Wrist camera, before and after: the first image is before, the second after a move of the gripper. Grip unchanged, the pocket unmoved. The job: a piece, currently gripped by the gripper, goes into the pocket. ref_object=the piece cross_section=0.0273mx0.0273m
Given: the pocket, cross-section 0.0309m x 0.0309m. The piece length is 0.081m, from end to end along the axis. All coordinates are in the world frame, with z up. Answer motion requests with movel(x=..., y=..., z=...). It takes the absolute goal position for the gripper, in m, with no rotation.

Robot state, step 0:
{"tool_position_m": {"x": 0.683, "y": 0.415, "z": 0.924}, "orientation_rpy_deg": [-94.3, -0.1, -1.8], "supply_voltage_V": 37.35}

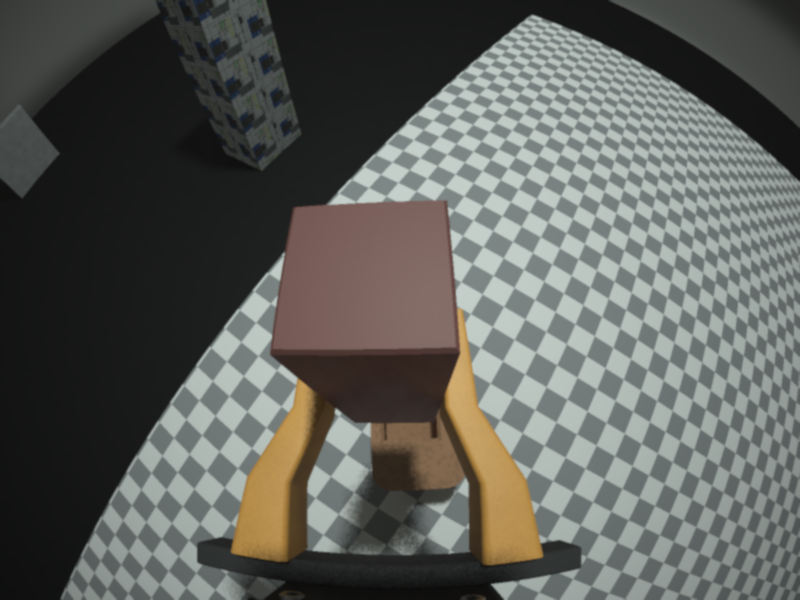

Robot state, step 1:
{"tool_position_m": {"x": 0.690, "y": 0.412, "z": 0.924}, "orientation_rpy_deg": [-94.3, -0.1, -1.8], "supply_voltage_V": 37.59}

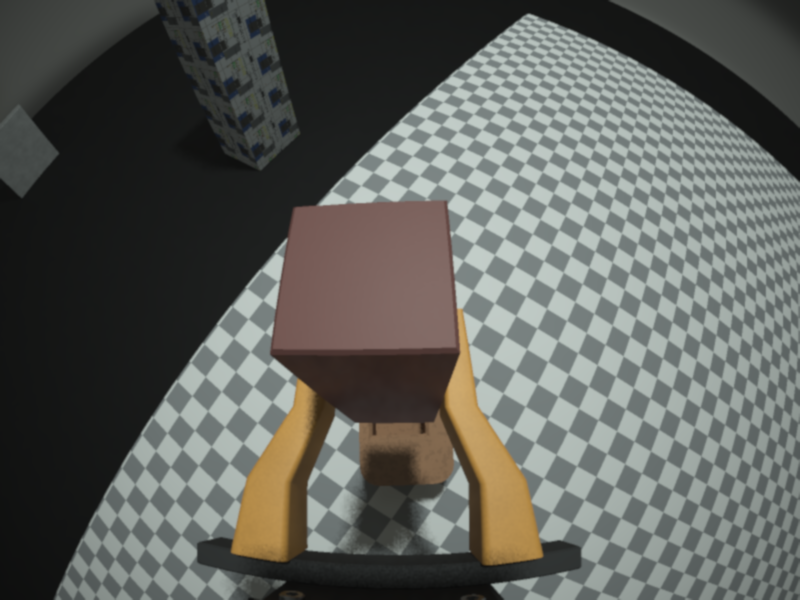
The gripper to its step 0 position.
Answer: movel(x=0.683, y=0.415, z=0.924)
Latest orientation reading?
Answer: [-94.3, -0.1, -1.8]
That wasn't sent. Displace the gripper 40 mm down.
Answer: movel(x=0.690, y=0.412, z=0.884)
